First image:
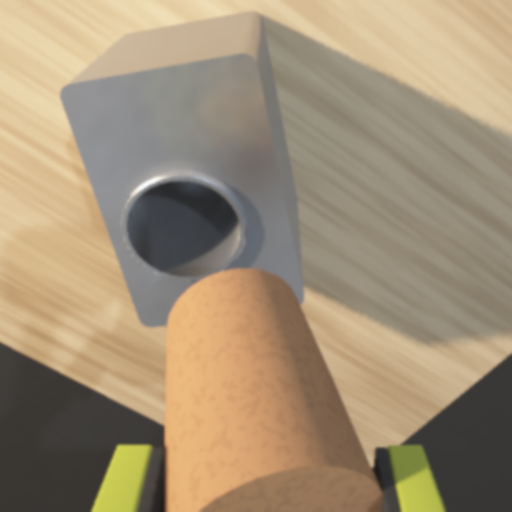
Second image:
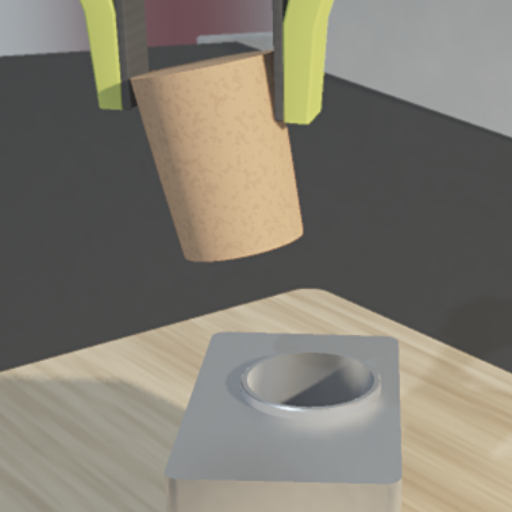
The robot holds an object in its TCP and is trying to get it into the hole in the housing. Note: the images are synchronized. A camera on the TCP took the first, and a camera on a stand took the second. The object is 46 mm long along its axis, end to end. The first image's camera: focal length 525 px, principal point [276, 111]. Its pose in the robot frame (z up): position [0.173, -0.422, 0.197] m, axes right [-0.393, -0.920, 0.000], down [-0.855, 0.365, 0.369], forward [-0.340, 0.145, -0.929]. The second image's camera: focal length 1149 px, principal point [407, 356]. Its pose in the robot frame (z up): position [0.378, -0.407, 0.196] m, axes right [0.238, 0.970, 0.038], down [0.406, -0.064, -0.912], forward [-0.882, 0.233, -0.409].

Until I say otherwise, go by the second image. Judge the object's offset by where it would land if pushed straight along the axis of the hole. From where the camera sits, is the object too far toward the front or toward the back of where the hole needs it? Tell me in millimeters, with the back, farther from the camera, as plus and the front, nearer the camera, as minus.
+4.8 mm
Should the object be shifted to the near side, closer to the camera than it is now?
Yes
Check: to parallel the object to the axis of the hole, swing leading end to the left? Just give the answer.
Yes
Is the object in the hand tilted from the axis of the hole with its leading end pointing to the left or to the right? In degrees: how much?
Right, 12°
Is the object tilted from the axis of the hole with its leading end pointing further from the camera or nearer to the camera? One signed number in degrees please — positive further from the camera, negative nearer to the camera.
-7
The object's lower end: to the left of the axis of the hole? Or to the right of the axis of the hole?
Left
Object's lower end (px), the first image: [234, 320]
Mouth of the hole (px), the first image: [183, 230]
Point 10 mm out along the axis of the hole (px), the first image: [178, 251]
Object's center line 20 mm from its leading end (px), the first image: [249, 396]
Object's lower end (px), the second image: [244, 243]
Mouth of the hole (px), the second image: [311, 378]
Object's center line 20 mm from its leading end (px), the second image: [226, 167]
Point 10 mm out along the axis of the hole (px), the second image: [311, 344]
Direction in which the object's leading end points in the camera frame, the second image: [0.18, 0.93, 0.32]
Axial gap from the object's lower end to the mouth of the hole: 36.7 mm
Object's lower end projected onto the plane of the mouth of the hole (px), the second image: [246, 371]
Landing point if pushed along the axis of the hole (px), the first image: [243, 230]
